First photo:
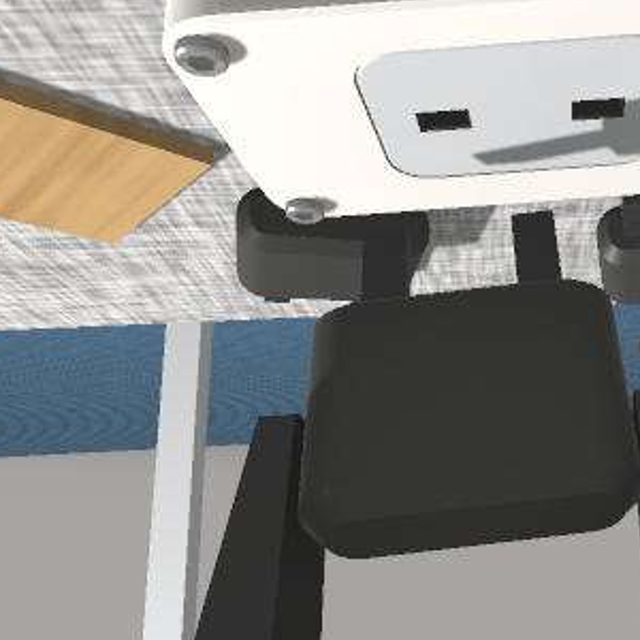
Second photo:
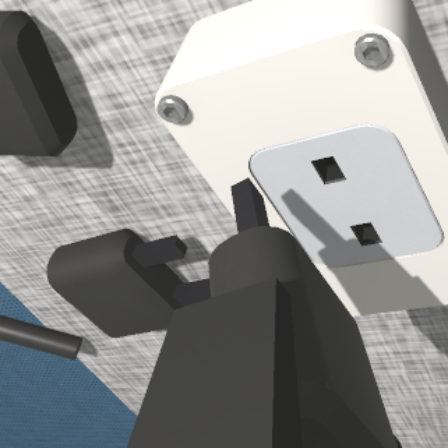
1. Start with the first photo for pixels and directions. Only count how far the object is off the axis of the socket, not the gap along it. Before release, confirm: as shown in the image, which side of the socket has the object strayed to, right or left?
Left
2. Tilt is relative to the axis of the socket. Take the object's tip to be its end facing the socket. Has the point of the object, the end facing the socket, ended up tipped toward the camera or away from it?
Away from it
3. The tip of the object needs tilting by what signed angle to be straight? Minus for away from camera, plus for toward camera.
+20°
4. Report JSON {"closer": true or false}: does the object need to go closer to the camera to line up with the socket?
{"closer": true}
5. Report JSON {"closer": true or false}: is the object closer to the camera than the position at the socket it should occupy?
{"closer": false}
